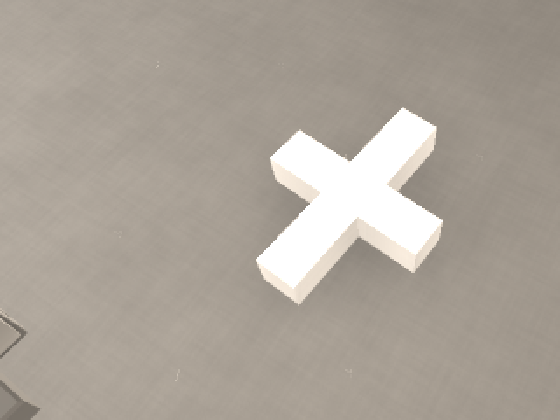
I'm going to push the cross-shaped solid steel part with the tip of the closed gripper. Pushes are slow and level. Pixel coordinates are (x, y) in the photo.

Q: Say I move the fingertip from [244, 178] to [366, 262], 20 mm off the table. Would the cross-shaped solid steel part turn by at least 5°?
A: Yes
